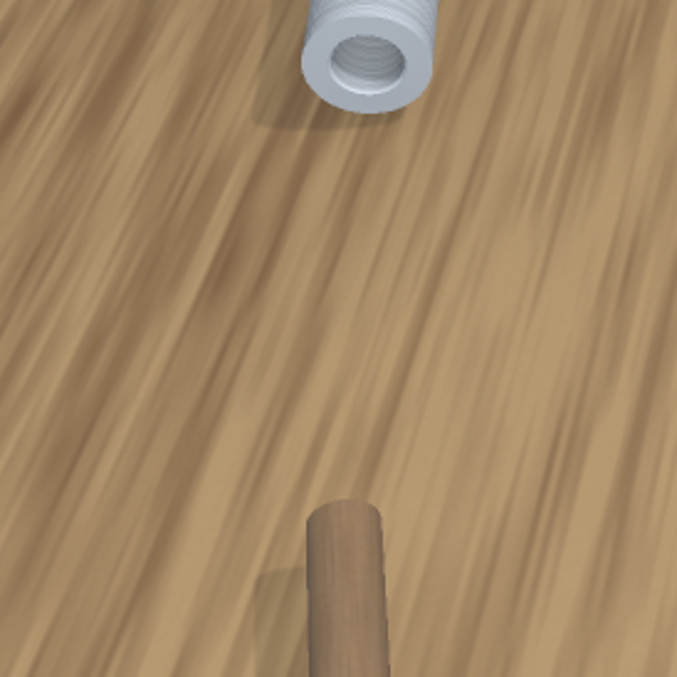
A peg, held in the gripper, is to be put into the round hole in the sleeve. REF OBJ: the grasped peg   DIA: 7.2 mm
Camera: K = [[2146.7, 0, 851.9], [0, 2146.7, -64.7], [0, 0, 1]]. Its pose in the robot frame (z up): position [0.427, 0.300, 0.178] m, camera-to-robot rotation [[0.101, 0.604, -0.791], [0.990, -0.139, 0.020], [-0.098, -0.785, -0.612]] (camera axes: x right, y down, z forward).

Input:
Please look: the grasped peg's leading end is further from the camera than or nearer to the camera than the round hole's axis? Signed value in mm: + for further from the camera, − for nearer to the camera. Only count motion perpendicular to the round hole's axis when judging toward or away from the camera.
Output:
0.1

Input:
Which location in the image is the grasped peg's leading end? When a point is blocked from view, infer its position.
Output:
(343, 523)

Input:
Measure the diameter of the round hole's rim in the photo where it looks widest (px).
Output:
73 px

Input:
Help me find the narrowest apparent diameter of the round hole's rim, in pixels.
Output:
54 px

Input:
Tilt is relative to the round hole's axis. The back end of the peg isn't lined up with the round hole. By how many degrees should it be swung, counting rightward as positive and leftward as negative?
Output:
-6°

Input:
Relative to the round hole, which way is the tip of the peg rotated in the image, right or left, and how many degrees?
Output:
Left, 6 degrees

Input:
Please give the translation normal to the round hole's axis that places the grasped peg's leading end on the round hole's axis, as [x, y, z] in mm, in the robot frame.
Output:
[0.0, -2.8, 1.0]

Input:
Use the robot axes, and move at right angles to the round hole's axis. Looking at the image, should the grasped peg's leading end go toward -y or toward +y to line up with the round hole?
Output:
-y

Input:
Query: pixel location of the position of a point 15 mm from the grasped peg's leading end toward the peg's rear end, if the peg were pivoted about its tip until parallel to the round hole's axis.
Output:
(329, 658)

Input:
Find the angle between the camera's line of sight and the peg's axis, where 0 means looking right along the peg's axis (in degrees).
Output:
50°

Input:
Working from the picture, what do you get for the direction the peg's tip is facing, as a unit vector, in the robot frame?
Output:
[-0.99, -0.12, -0.01]

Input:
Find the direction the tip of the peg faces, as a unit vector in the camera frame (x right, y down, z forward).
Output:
[-0.22, -0.58, 0.79]

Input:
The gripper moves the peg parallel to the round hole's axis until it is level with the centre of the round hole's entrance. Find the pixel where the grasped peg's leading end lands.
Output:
(391, 68)

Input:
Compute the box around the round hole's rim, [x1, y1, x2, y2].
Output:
[330, 38, 403, 92]

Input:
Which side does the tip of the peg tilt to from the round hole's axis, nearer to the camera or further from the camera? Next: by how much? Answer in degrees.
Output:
further, 3°

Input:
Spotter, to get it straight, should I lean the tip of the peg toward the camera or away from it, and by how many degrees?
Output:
Toward the camera, 3°

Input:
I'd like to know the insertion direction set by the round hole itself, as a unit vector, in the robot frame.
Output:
[-1.00, 0.00, 0.00]
